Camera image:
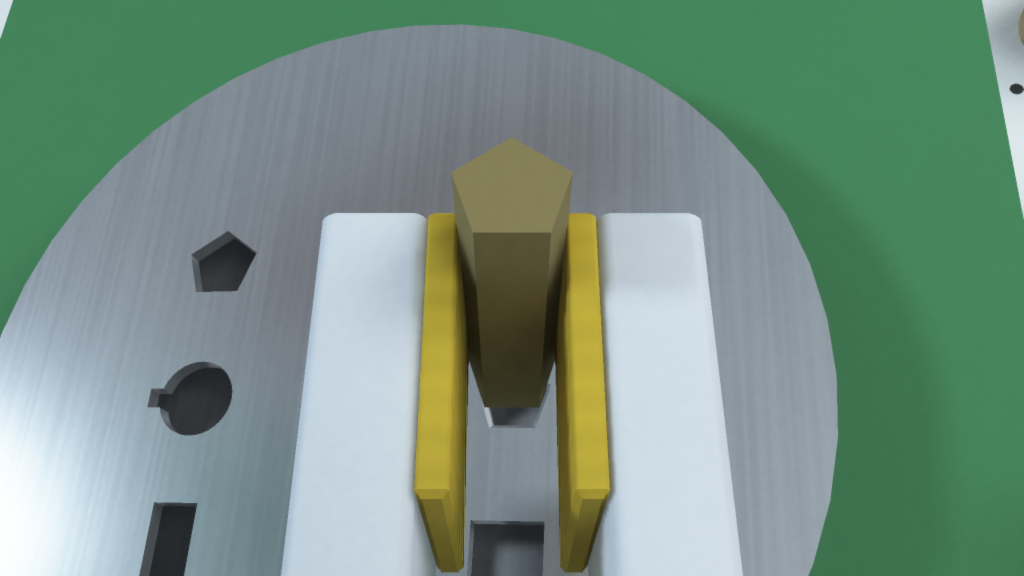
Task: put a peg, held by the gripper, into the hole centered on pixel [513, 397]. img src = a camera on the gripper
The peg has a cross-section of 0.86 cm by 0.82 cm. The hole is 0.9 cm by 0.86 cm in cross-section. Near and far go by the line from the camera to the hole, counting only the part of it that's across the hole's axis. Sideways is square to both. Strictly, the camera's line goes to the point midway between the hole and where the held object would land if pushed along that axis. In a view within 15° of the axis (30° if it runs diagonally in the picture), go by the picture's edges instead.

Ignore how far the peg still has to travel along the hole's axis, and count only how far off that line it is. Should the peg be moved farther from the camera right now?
Yes

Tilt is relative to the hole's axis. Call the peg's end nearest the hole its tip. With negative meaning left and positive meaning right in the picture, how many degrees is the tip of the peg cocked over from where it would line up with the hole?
-11°

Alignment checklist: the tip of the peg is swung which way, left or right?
left

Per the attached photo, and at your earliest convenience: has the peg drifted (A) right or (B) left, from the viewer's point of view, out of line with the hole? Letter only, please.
A

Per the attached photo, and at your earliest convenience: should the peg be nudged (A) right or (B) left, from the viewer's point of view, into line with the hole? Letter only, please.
B

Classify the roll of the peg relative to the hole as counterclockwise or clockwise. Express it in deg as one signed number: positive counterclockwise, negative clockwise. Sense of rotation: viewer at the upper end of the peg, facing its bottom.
3

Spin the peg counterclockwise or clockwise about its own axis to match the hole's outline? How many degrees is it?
Clockwise, 3°
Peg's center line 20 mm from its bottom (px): (512, 271)
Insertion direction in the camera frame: [0.17, 0.41, 0.90]
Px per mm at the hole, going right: 7.3
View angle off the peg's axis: 24°
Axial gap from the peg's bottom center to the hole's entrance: 35.0 mm
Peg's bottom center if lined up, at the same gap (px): (457, 295)
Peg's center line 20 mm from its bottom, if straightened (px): (469, 291)
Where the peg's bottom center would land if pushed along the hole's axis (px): (556, 458)
